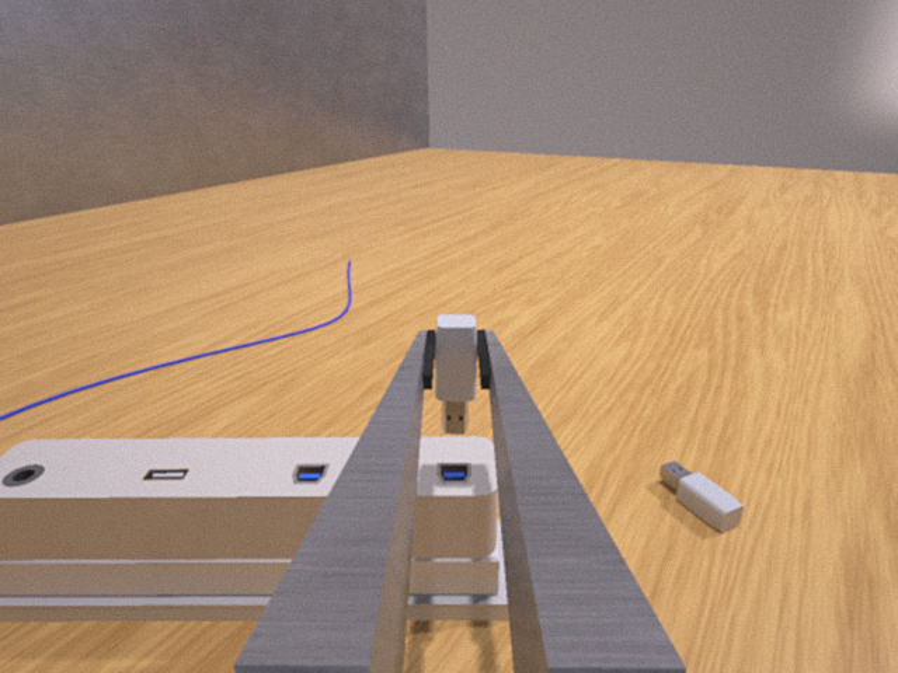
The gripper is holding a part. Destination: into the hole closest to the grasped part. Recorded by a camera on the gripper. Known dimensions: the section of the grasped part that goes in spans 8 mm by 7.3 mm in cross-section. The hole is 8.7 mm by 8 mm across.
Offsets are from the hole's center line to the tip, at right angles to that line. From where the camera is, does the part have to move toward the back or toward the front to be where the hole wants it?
back
